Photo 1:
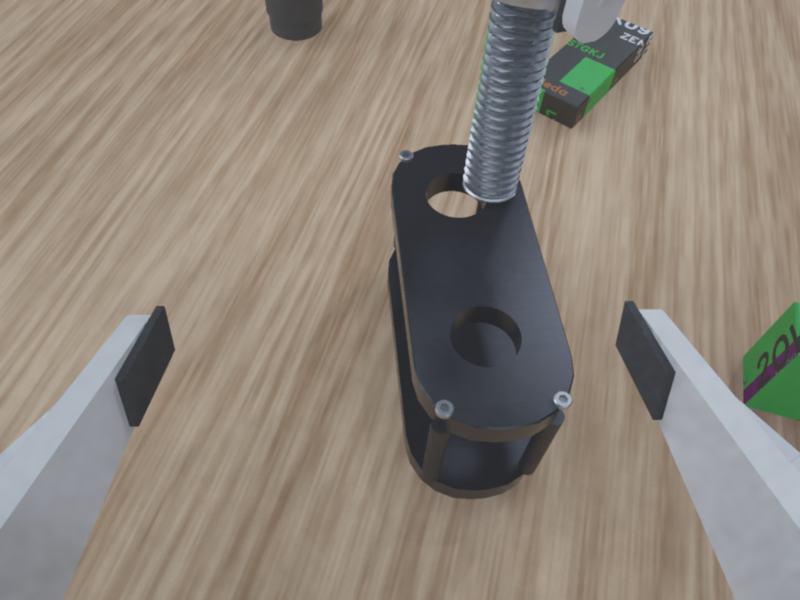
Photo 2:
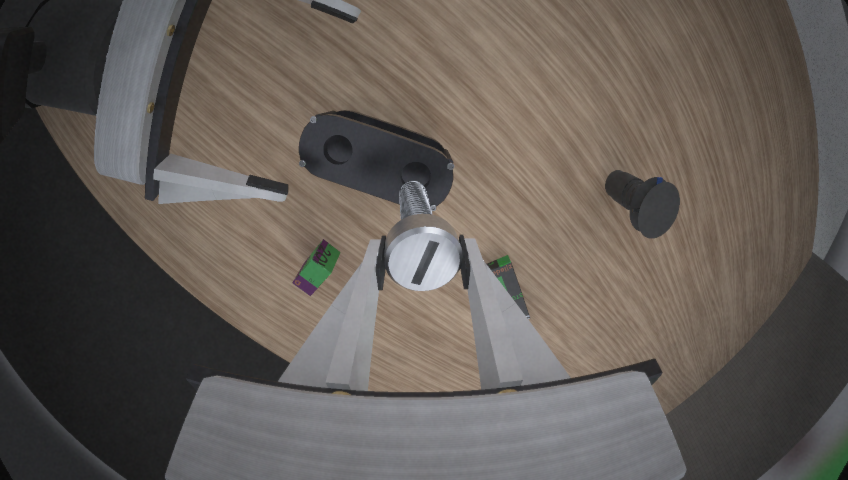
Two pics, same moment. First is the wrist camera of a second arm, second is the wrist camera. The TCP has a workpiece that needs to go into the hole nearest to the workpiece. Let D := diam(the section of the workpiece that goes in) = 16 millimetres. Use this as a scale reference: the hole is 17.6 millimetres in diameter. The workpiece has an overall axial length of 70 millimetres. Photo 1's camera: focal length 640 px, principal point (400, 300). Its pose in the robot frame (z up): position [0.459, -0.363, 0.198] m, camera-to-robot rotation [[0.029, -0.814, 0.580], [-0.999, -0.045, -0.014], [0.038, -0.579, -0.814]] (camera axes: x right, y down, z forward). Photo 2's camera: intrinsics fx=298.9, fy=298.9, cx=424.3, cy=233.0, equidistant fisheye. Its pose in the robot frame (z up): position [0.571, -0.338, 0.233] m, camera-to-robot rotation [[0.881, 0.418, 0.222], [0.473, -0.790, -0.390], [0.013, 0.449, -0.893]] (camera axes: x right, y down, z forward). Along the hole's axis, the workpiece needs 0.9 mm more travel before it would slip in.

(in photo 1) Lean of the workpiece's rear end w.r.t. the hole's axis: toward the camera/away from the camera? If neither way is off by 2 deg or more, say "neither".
Away
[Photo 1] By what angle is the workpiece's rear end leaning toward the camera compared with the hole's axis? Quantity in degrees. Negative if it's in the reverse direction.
-6
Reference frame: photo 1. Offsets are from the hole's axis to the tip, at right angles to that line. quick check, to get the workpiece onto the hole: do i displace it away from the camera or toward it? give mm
toward the camera, 4 mm
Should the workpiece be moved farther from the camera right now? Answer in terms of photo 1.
No
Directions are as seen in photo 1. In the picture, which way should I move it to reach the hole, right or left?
left
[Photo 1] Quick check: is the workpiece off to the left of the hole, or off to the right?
It's off to the right.
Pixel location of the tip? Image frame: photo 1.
(489, 186)
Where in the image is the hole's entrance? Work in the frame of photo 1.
(456, 194)
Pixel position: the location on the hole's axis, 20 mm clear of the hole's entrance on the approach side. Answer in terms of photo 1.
(465, 139)
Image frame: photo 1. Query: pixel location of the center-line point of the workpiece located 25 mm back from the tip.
(504, 109)
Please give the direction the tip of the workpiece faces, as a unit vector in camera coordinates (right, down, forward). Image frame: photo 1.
[-0.06, 0.66, 0.75]
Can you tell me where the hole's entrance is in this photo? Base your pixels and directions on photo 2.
(415, 176)
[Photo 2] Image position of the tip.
(412, 192)
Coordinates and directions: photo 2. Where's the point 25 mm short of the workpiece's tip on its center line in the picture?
(415, 211)
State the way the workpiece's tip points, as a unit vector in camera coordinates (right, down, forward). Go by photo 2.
[-0.10, -0.50, 0.86]
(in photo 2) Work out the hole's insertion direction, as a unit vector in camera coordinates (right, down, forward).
[-0.01, -0.45, 0.89]
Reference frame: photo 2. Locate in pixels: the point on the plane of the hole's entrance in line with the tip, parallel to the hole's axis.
(412, 192)
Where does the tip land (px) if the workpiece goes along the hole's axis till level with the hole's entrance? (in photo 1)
(488, 189)
